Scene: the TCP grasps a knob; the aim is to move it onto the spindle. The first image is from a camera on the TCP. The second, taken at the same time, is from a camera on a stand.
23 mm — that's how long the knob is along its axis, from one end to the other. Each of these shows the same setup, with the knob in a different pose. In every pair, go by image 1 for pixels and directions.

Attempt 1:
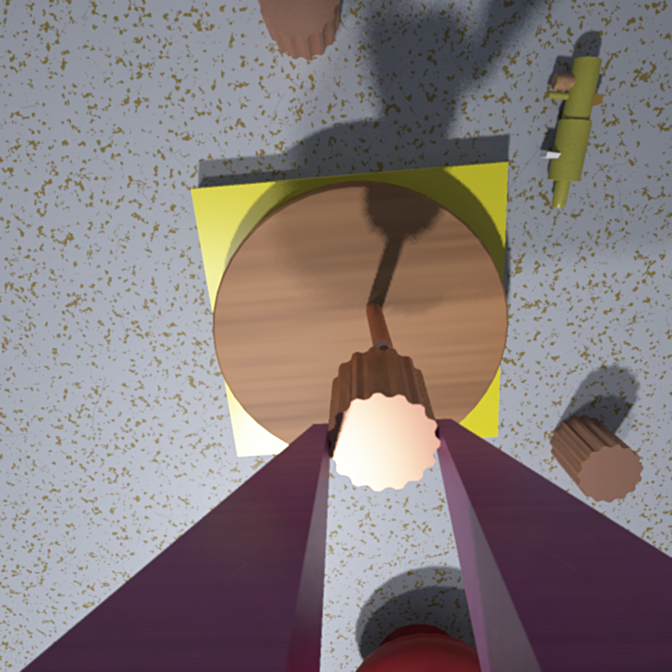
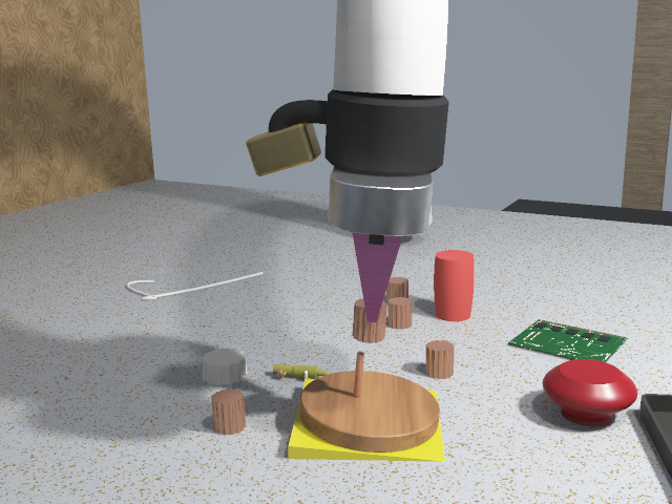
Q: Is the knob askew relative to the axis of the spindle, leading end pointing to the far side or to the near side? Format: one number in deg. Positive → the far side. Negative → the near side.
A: 1

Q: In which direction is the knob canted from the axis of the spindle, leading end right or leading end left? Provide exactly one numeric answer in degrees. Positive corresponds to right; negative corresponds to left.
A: 3

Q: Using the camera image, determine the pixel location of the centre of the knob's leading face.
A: (378, 389)

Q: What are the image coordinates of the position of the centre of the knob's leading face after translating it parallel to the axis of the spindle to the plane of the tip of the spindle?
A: (373, 366)

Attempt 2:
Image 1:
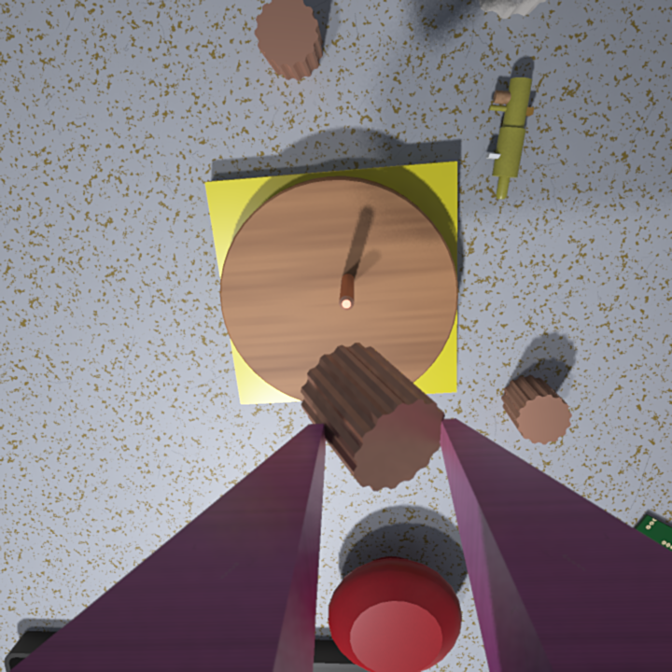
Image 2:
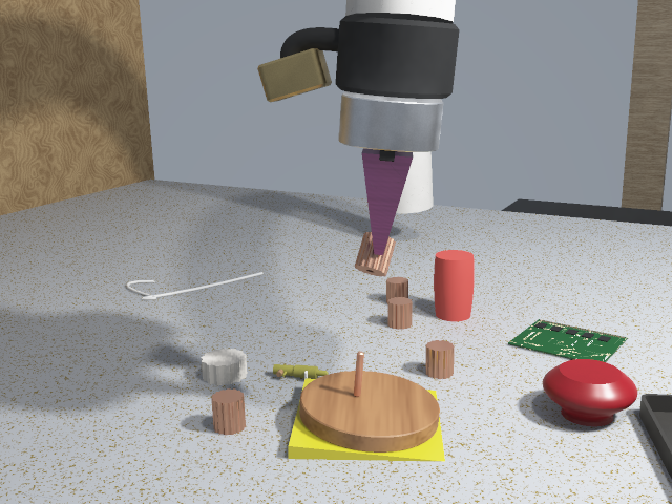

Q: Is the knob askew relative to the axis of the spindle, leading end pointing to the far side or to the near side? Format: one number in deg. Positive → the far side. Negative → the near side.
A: -8

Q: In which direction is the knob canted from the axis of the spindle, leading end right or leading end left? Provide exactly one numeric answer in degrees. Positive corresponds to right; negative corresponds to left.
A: -31

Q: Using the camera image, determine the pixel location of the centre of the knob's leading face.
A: (343, 384)

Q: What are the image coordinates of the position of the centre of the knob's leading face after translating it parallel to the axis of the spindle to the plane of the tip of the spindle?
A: (347, 308)

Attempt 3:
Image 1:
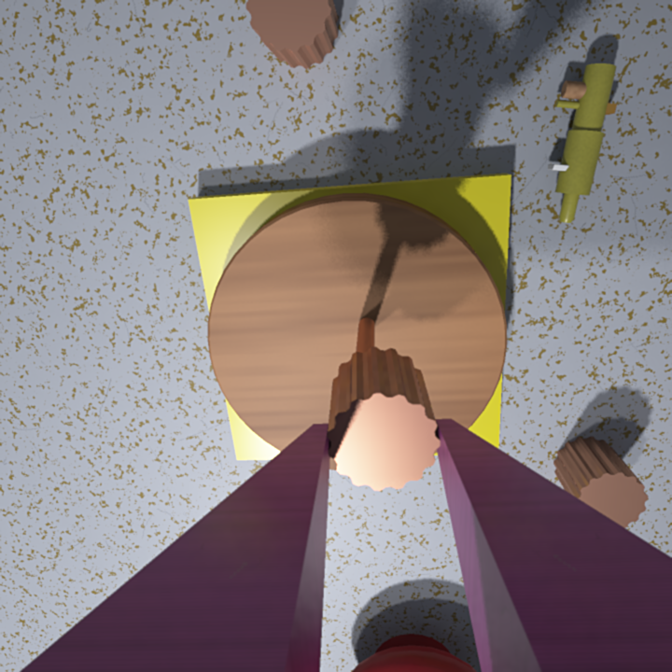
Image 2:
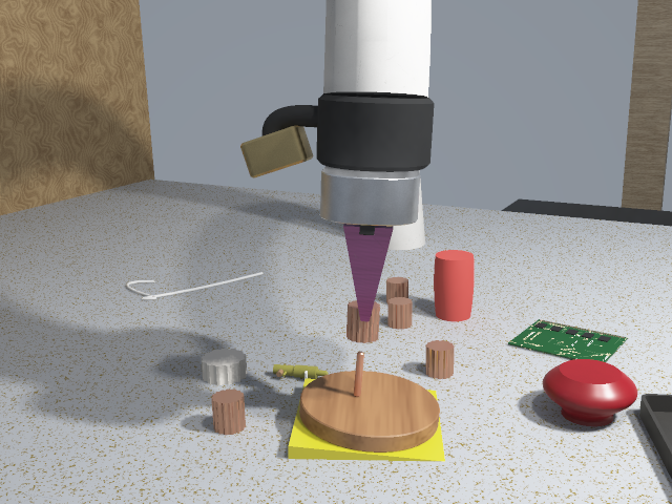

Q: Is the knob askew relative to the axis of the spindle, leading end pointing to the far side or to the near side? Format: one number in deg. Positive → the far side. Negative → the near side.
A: 2

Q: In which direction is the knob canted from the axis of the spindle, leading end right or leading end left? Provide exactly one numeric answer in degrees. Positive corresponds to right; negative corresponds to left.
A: -2

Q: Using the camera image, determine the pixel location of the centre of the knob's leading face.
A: (378, 389)

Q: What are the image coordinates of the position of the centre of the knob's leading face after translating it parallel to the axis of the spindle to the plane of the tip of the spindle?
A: (378, 372)

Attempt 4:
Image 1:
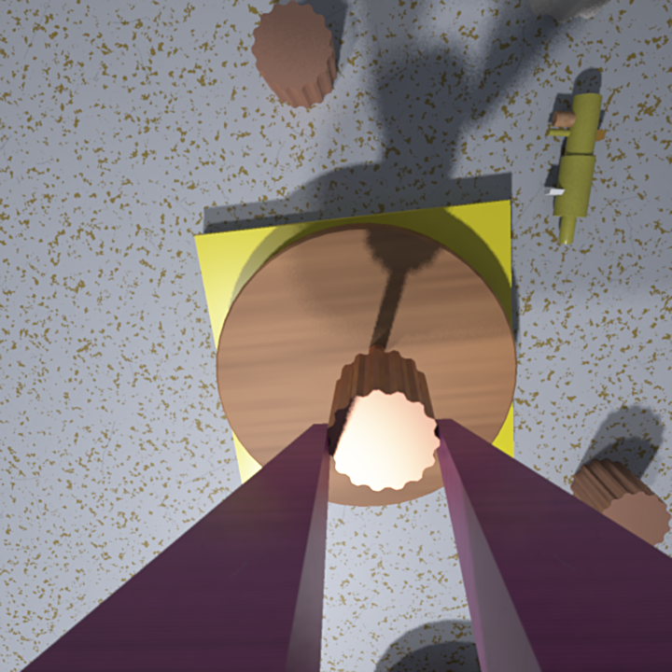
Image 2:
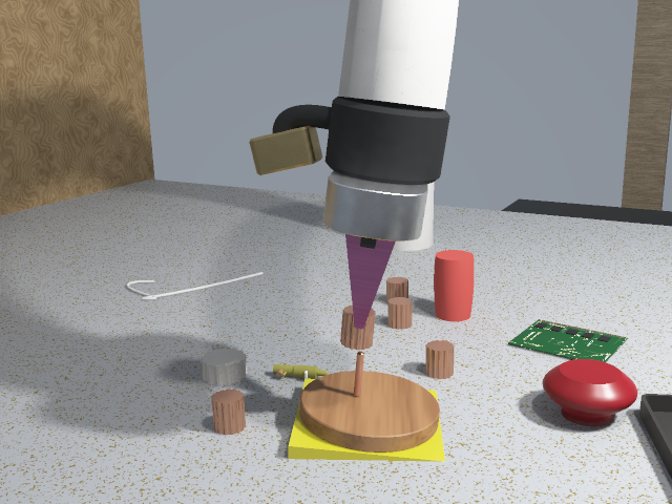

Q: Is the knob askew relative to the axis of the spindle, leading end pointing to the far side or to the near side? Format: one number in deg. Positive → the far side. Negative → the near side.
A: 0

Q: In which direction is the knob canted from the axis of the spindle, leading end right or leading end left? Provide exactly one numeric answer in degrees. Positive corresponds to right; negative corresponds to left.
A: 2

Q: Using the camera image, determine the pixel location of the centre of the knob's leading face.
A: (381, 392)

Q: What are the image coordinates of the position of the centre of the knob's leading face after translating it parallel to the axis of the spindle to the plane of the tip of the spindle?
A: (380, 382)
